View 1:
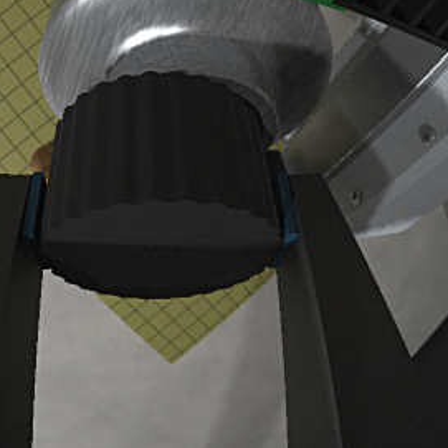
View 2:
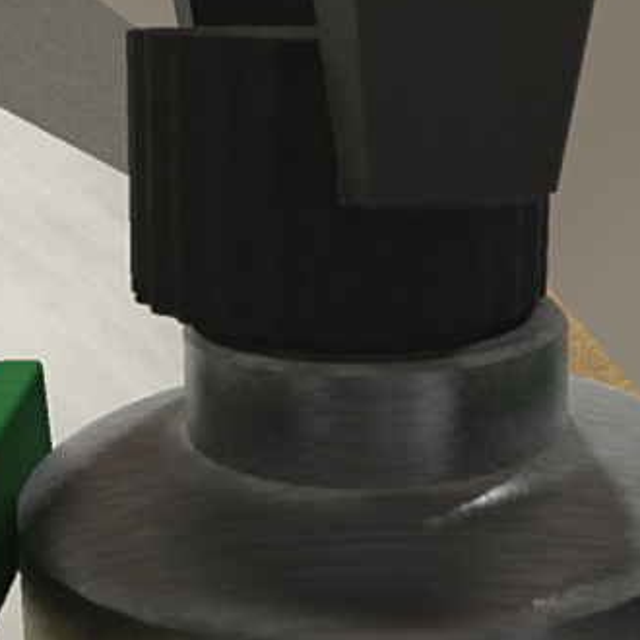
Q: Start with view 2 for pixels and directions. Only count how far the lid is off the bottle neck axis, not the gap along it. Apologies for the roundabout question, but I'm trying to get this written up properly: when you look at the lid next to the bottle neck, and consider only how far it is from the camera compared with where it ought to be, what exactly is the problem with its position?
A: It's too far from the camera

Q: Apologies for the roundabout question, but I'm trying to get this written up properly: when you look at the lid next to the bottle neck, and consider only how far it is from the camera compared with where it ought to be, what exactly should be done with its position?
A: Move it closer to the camera

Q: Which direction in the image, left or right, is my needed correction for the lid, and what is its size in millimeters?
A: Right, 3.8 mm

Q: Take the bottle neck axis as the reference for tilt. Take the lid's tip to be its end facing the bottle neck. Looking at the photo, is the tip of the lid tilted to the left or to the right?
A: To the left.

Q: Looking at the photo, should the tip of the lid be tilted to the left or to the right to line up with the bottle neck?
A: To the right.

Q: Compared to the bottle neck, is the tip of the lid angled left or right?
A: Left.
